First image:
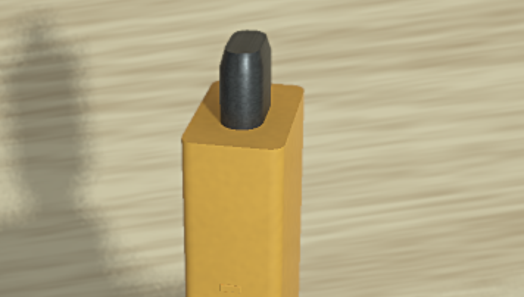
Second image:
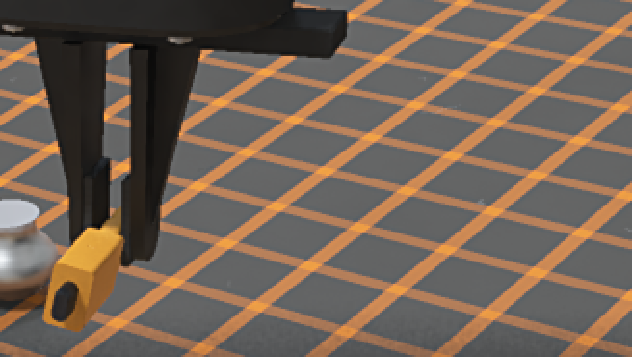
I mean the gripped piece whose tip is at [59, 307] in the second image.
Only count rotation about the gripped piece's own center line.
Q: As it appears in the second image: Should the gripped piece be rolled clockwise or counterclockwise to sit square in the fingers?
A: counterclockwise

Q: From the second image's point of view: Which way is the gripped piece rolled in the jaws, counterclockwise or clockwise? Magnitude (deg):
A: 10.8° clockwise

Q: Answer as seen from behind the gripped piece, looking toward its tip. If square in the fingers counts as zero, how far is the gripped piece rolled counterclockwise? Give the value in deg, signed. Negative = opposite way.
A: 10.8

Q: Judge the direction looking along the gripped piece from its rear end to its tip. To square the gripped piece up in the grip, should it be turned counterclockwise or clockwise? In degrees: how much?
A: 10.8° clockwise
